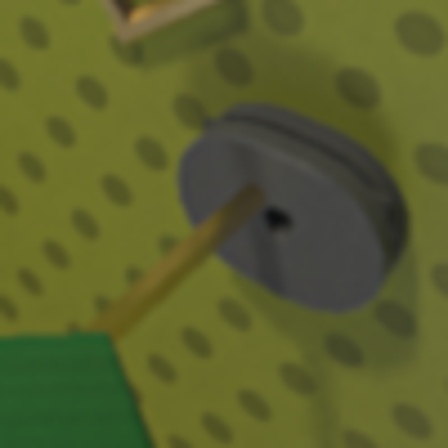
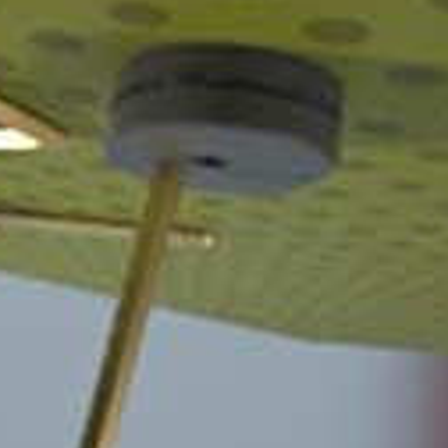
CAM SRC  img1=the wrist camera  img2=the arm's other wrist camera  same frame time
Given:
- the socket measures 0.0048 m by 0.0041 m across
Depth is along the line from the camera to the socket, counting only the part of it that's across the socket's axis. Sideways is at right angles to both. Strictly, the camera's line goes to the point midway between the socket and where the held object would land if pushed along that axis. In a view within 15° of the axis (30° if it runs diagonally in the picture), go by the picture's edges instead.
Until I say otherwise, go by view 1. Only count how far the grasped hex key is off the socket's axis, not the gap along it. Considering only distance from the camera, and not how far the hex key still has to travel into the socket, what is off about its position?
It is too close to the camera
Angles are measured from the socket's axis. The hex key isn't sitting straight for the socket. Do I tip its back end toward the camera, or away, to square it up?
Away
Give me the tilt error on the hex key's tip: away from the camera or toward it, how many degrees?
Away from the camera, 6°
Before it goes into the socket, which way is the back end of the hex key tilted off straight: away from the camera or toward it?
The back end is tilted 6° toward the camera.
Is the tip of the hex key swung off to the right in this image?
Yes.
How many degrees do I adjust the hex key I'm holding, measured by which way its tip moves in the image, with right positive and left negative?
-4°
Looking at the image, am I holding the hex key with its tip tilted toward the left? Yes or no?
No
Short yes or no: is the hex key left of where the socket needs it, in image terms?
Yes
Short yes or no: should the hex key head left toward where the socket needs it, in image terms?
No
